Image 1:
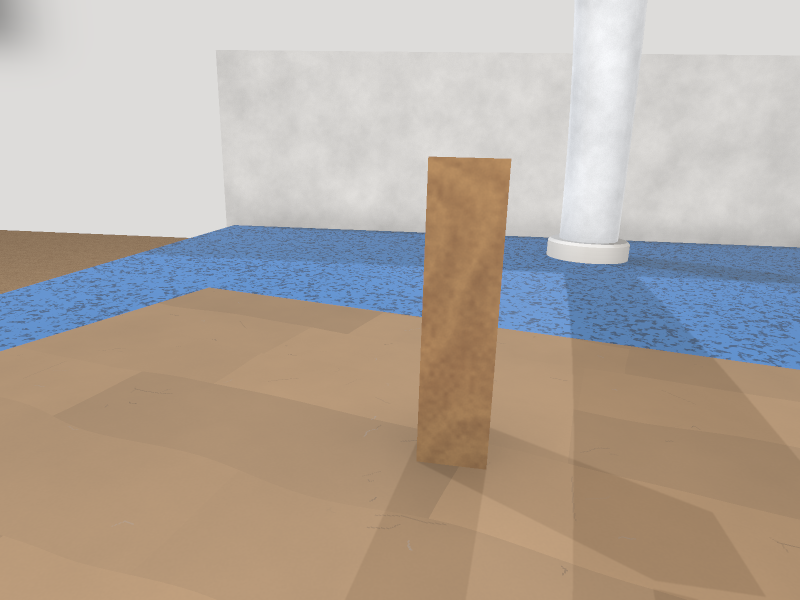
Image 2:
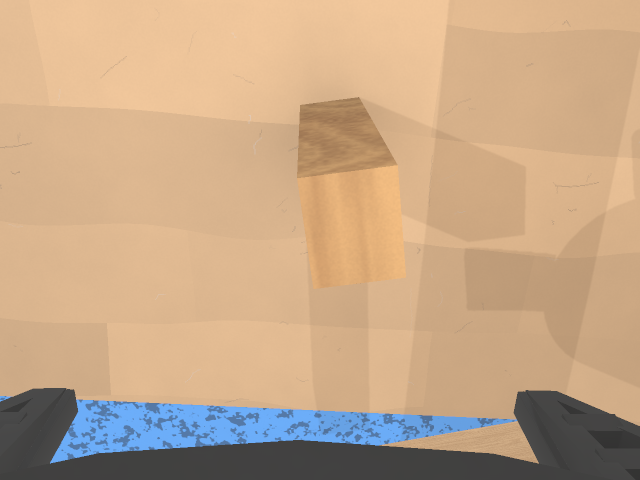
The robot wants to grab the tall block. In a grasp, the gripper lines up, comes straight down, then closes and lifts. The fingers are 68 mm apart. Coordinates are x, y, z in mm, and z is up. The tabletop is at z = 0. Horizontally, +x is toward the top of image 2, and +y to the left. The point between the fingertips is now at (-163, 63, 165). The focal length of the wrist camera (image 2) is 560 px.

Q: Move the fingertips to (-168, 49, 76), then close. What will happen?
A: It's held firmly, and lifts cleanly.

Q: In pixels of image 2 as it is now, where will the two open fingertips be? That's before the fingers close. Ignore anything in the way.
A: (236, 218) and (458, 221)

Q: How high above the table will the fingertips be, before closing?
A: 76 mm

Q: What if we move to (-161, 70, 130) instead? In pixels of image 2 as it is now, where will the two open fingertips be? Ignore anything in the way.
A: (107, 282) and (429, 286)

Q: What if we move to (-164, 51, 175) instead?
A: (136, 449) and (621, 450)

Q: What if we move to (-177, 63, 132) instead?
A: (145, 350) and (454, 353)

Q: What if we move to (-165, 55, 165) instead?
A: (132, 410) and (563, 411)

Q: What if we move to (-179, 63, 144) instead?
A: (129, 397) and (468, 398)

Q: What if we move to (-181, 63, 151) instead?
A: (121, 425) and (476, 426)
